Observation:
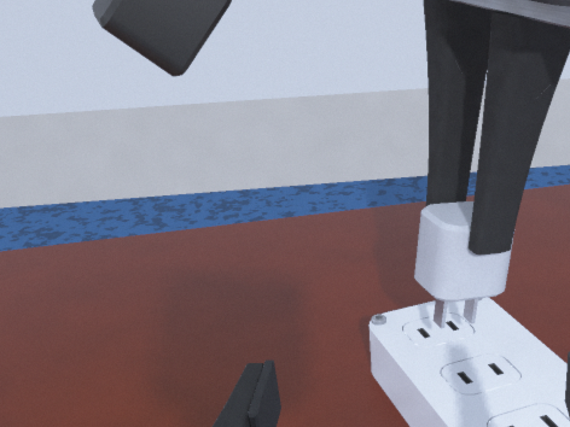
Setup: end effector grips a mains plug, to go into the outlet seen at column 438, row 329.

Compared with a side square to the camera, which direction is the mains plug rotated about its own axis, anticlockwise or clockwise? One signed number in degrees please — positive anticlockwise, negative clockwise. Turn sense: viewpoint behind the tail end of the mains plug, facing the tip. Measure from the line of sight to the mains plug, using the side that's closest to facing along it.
32
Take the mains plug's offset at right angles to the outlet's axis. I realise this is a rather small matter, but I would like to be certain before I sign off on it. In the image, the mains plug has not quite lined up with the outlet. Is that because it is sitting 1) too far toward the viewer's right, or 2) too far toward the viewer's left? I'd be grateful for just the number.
1
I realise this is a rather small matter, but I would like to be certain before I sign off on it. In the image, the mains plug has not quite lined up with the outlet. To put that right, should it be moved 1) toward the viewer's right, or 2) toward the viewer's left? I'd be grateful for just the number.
2
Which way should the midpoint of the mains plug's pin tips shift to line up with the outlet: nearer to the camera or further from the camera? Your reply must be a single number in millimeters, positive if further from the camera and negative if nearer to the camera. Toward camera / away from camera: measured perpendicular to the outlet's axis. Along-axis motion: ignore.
16.3
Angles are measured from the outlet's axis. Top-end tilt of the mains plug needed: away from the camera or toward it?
The top end needs tilting 3° toward the camera.
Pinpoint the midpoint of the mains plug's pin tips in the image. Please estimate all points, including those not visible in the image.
(453, 322)
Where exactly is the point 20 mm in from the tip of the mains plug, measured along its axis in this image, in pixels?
(460, 273)
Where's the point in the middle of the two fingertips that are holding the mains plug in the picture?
(465, 234)
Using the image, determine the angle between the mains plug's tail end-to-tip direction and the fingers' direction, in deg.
0
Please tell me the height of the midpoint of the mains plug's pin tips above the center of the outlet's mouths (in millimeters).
12.7
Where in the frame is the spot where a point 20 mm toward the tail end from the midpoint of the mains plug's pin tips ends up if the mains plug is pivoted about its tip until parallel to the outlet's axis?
(454, 274)
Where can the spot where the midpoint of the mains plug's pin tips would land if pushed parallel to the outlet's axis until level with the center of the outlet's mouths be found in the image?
(453, 351)
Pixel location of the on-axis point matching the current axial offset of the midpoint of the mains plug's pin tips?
(438, 301)
